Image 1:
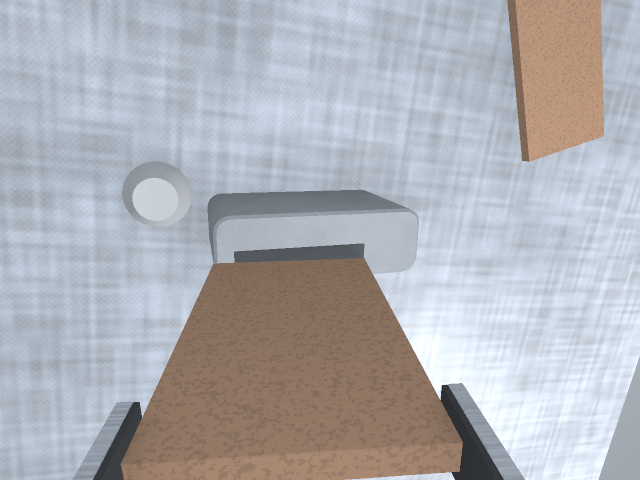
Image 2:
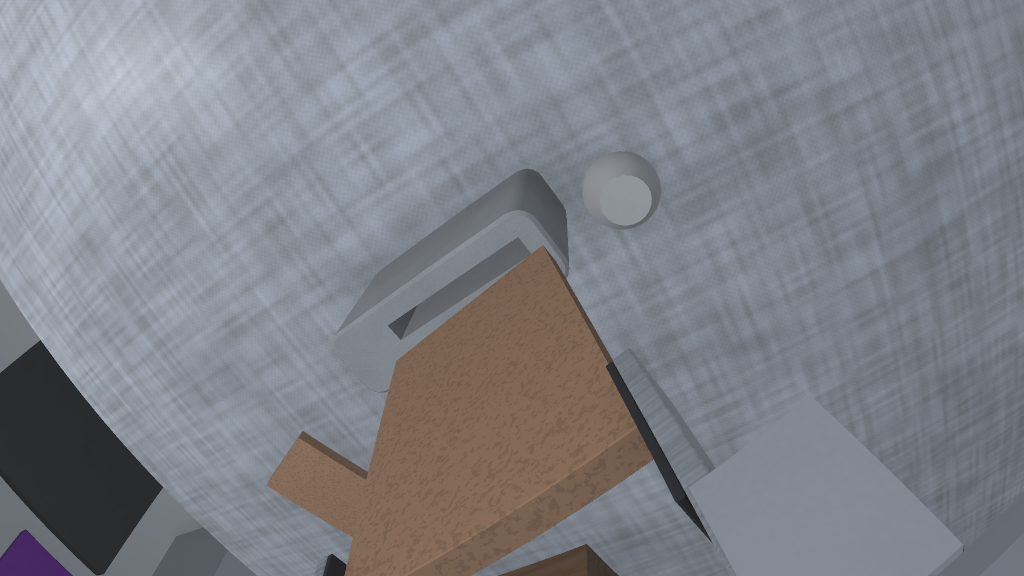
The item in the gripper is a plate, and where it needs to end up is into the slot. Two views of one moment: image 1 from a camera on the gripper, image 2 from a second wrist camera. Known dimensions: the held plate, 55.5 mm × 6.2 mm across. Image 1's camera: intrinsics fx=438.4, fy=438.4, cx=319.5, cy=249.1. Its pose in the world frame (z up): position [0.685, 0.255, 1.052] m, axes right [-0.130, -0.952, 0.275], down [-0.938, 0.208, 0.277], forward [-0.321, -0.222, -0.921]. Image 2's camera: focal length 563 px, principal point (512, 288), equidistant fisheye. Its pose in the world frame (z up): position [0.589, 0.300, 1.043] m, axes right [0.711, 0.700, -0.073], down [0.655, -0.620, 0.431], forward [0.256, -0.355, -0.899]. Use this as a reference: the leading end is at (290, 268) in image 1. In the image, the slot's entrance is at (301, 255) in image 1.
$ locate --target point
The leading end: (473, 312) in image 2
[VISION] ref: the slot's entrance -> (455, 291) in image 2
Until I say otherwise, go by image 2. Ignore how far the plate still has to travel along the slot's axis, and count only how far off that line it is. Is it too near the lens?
Yes

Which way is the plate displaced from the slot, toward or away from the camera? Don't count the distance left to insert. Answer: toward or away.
toward

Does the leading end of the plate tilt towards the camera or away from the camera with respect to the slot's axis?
away

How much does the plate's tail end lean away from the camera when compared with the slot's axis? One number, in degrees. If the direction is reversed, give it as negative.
-10

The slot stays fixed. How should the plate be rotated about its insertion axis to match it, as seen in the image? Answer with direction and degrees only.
clockwise 2 degrees

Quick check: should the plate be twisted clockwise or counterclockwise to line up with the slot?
clockwise

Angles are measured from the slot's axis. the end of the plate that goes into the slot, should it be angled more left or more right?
right

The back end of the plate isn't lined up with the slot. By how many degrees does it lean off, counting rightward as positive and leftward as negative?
+6°

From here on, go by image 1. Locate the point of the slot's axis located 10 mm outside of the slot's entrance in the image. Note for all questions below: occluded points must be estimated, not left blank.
(307, 262)

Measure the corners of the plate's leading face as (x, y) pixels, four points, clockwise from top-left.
(213, 263), (364, 257), (364, 273), (215, 279)

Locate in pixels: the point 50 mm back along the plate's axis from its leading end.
(292, 334)

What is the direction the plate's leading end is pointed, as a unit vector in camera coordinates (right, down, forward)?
[-0.08, -0.30, 0.95]

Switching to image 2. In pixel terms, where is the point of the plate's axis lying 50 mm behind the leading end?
(477, 395)

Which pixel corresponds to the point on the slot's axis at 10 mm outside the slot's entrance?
(450, 305)

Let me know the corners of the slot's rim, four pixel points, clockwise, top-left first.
(387, 325), (518, 236), (531, 254), (400, 340)

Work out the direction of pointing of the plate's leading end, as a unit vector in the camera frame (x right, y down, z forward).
[-0.08, -0.30, 0.95]

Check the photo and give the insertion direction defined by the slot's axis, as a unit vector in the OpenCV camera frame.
[0.07, -0.43, 0.90]

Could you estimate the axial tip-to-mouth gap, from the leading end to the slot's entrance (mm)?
21.5 mm

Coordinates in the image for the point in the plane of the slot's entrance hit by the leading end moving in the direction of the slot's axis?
(482, 281)

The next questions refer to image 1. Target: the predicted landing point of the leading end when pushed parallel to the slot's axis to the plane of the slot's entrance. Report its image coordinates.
(279, 252)

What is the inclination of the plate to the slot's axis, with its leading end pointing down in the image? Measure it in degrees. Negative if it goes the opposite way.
-1

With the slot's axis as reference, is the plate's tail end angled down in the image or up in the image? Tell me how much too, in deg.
down, 1°
